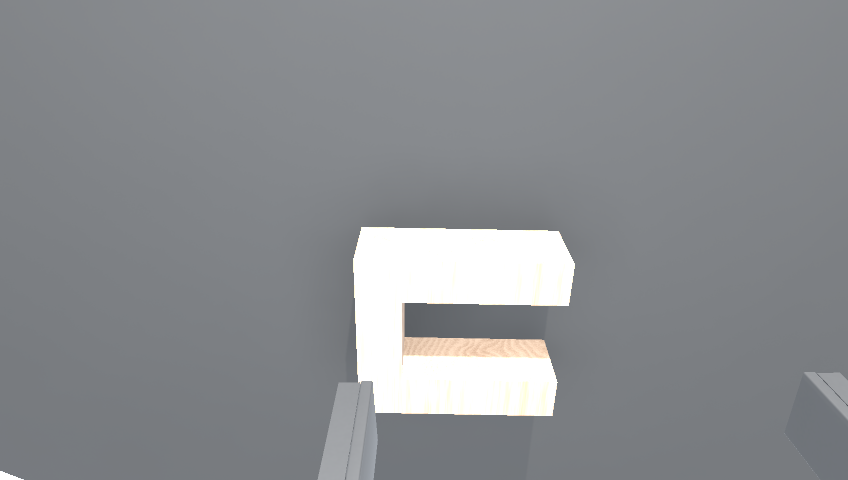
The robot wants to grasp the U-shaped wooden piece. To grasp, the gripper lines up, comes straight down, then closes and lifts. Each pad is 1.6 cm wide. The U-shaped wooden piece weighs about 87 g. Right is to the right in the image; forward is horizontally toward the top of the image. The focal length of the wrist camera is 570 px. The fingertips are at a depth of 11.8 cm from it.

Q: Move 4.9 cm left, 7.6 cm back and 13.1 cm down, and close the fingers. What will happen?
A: It's held firmly, and lifts cleanly.

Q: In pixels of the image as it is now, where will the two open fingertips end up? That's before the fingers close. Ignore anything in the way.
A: [302, 340] and [483, 336]

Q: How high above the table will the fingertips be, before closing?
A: 1.6 cm
